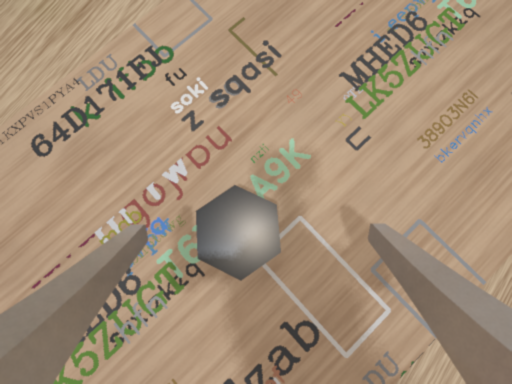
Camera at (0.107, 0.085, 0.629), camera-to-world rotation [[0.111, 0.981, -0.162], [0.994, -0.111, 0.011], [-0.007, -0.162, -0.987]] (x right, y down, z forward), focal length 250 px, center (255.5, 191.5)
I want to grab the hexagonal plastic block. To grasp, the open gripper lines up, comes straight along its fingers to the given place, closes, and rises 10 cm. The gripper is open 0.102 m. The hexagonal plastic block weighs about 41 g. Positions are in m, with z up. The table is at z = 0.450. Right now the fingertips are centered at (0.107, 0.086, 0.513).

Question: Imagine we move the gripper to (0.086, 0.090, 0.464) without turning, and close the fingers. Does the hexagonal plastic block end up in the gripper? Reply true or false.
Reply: false
